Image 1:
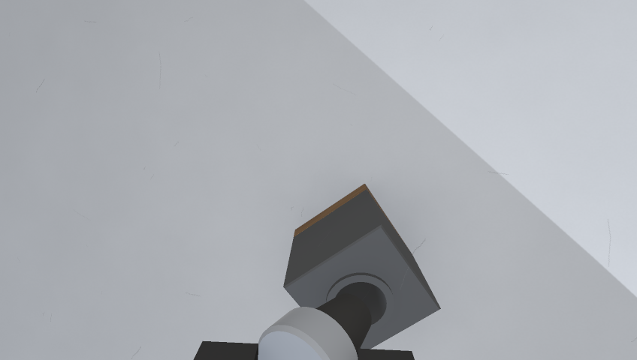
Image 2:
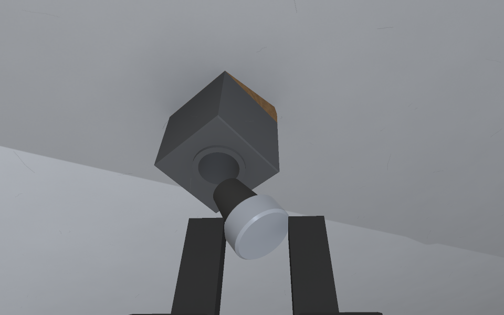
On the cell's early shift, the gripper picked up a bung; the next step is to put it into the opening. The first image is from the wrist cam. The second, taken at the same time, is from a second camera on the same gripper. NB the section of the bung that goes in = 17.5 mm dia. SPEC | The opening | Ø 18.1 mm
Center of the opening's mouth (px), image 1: (360, 305)
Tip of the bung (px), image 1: (351, 314)
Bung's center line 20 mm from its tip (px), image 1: (315, 353)
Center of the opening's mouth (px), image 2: (218, 168)
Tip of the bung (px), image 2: (227, 191)
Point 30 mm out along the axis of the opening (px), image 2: (212, 218)
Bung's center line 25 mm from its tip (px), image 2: (258, 229)
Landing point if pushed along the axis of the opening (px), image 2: (229, 175)
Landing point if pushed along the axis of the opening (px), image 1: (348, 294)

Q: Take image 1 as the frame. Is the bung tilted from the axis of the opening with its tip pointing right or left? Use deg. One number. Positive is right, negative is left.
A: 30.9

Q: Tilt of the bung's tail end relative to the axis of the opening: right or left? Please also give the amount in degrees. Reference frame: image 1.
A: Left, 30.9 deg

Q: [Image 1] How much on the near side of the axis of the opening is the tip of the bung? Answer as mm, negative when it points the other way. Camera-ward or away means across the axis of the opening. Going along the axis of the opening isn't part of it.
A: 4.7

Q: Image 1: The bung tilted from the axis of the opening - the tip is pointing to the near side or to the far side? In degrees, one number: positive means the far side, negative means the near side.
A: 9.3

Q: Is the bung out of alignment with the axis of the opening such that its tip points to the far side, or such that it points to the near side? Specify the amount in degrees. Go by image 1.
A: Far side, 9.3 deg

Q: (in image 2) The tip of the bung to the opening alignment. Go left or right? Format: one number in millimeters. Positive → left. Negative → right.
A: 4.7
